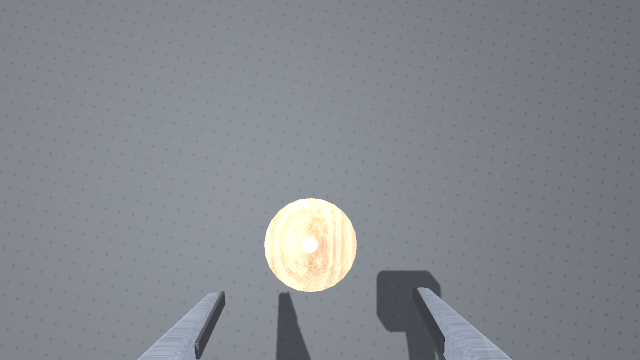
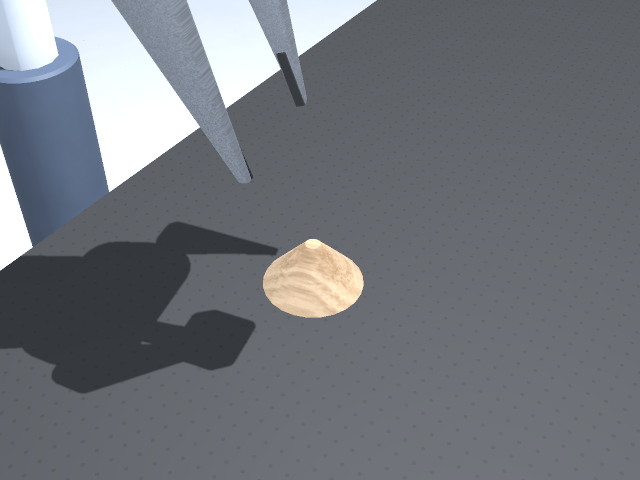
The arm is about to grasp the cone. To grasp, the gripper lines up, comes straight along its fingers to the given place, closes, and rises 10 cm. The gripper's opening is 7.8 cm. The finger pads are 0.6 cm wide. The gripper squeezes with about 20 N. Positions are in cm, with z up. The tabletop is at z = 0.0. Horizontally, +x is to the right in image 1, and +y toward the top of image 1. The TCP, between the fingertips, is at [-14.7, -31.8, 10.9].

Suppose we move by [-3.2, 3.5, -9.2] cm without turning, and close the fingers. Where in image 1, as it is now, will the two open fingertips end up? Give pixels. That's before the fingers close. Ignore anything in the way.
[214, 222] and [329, 219]

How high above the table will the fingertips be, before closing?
1.7 cm

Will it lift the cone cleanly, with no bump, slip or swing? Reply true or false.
false

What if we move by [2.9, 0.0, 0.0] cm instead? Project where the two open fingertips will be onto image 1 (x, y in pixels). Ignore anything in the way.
[295, 297] and [482, 292]

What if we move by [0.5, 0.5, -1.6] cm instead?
[245, 279] and [413, 276]
